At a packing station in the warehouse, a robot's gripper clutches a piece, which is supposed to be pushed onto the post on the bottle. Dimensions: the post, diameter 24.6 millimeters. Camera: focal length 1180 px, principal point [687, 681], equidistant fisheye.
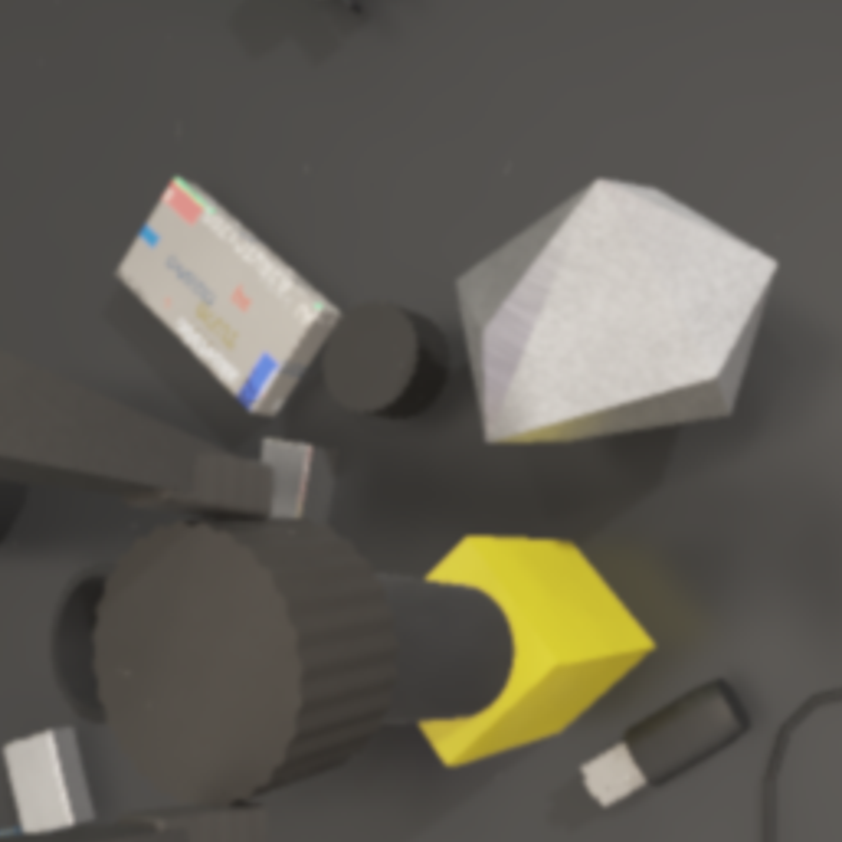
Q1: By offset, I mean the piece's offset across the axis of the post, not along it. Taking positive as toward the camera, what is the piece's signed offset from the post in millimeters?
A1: +46.3 mm
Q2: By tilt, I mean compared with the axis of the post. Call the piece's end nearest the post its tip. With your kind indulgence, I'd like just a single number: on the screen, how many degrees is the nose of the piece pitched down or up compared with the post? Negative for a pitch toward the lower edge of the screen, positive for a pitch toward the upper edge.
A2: +8°
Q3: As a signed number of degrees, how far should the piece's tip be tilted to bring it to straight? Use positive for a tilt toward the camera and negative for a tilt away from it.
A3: +3°
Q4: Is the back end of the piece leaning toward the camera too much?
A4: Yes
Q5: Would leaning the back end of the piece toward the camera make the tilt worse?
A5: Yes
